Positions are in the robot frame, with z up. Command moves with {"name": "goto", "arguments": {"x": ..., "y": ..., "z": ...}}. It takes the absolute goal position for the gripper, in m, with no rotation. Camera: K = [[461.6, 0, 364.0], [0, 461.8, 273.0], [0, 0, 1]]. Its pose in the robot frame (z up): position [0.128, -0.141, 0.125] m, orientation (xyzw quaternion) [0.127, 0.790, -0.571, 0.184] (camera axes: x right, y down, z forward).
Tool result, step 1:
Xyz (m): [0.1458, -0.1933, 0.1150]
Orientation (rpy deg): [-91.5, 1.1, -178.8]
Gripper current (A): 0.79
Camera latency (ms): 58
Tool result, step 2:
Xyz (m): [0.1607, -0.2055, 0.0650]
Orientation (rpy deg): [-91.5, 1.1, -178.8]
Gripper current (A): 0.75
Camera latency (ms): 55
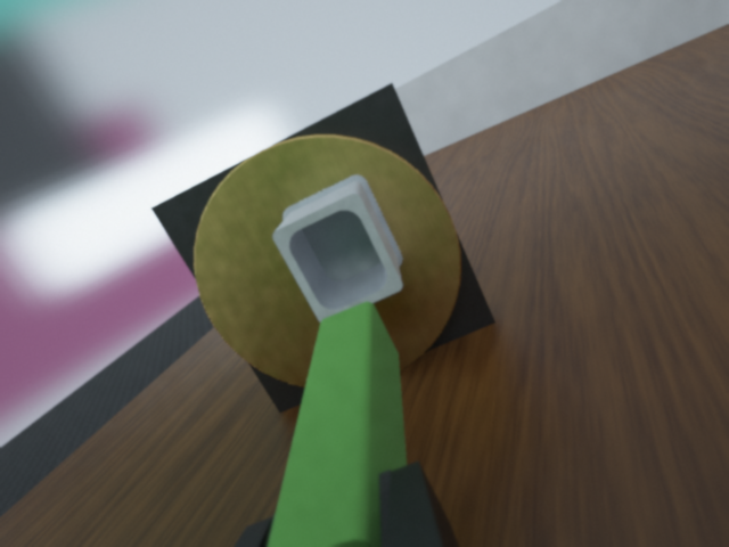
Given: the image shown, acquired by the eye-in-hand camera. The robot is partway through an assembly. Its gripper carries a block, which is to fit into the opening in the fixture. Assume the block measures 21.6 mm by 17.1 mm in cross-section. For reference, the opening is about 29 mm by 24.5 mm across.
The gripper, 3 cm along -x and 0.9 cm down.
{"name": "goto", "arguments": {"x": 0.1307, "y": -0.2055, "z": 0.0560}}
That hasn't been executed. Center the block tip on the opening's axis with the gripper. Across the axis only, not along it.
{"name": "goto", "arguments": {"x": 0.1584, "y": -0.2055, "z": 0.0858}}
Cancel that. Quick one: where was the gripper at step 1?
[0.1458, -0.1933, 0.1150]
